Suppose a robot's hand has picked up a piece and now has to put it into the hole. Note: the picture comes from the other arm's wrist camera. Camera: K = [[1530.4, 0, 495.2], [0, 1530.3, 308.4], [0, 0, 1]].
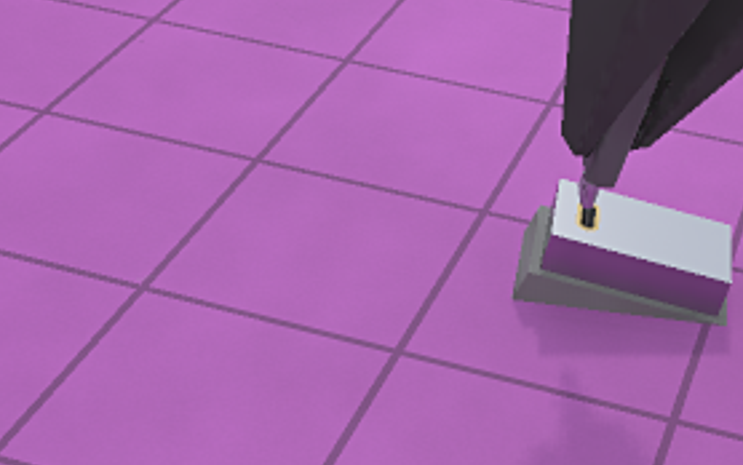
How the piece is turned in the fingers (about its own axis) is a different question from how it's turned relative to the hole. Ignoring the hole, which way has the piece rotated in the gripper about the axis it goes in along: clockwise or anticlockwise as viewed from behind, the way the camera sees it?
clockwise
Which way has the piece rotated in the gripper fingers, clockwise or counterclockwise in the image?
Clockwise
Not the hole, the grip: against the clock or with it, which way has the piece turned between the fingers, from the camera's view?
with
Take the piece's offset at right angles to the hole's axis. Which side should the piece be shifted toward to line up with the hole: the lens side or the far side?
the far side
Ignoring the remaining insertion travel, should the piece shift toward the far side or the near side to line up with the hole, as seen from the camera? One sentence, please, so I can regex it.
It should shift toward the far side.
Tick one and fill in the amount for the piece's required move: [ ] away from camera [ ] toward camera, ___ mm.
Away from camera, 6.7 mm
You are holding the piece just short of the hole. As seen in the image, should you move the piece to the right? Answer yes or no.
Yes
